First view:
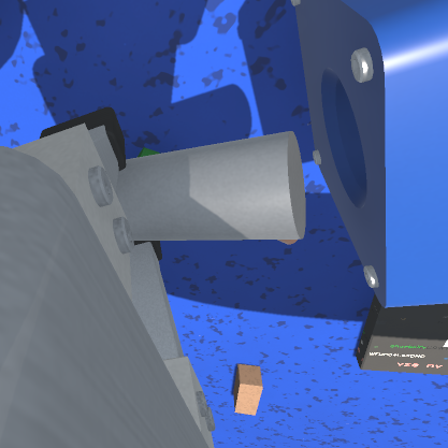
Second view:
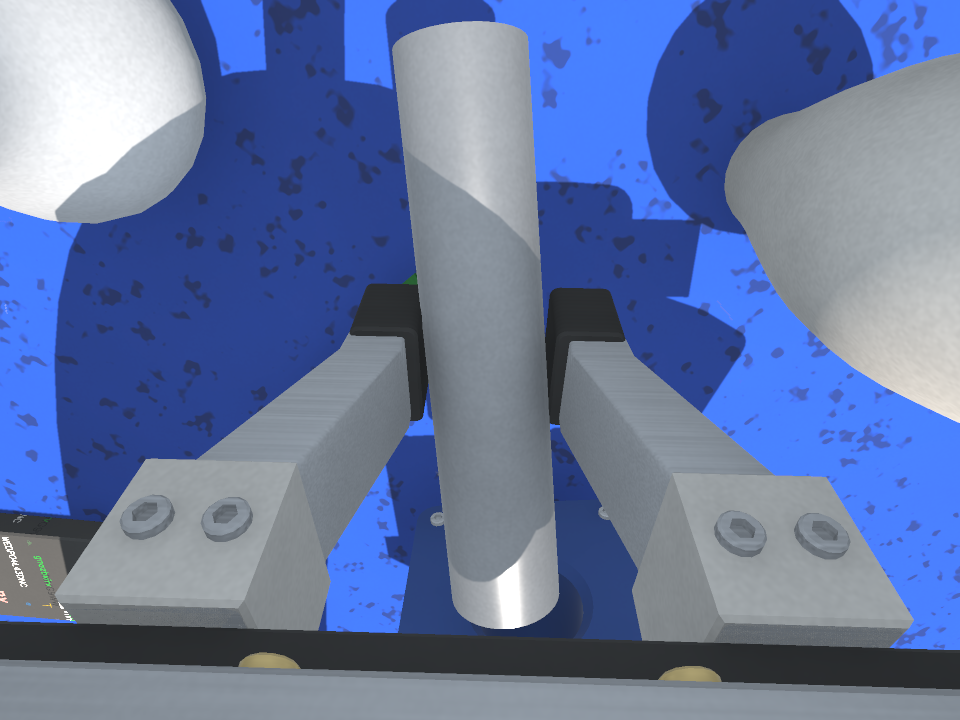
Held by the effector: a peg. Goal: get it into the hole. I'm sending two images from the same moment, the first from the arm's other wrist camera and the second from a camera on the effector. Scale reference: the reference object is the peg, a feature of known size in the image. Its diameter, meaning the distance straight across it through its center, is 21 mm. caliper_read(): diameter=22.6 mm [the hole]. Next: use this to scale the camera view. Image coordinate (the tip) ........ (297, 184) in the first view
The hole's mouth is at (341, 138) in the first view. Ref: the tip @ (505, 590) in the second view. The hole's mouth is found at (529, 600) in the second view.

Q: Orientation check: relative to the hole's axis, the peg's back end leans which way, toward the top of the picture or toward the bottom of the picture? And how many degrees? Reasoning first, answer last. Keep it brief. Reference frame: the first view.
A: Tip at (297, 184)
30 mm back along its center line: (158, 197)
If it were straight, that would be at (152, 215)
The difference has a component of 15.4 px toward the top of the picture
At about 4.2 px/mm, that's 15.4 / 4.2 = 3.7 mm
Its back end leans asin(3.7 / 30) = 7° that way, so its tip points toward the bottom of the picture
Final answer: 7° up

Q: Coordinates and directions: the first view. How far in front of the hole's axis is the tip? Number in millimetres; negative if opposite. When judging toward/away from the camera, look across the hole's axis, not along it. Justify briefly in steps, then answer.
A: The first view: tip at (297, 184), hole at (341, 138)
The second view: tip at (505, 590), hole at (529, 600)
Let g be the gap along the axis, d the offset away from the first view's camera, and s the offset downward in the first view
s ≈ 6.7 mm
In the first view it looks 8.4 mm out along the axis: 0.98 g + 0.17 d - 0.01 s = 8.4
In the second view it looks -4.6 mm across the axis (right is positive): -0.63 d - 0.77 s = -4.6
Solving: g = 8.8 mm, d = -0.9 mm
Final answer: 0.9

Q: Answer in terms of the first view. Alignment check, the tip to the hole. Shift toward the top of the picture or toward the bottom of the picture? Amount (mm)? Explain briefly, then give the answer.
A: Tip at (297, 184), hole at (341, 138)
Gap along the axis ≈ 8.8 mm
Pushed straight in, it lands at (351, 173)
Its miss has a component of 36.2 px toward the bottom of the picture
Scale that way ≈ 5.41 px/mm
Offset = 36.2 / 5.41 = 6.7 mm
Final answer: 6.7 mm up

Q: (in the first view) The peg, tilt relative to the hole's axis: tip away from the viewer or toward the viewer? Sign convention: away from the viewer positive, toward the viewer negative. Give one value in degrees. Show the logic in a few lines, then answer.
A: If it were straight, the peg would be seen about 86° from end-on
It's seen about 97° from end-on
Its back end leans 97 - 86 = 11° away from the viewer, so its tip points toward the viewer
Final answer: -11
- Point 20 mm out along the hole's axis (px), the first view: (230, 166)
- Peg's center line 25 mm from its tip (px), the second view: (495, 473)
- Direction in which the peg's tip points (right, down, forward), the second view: [0.08, 0.97, 0.23]
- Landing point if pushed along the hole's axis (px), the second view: (507, 620)
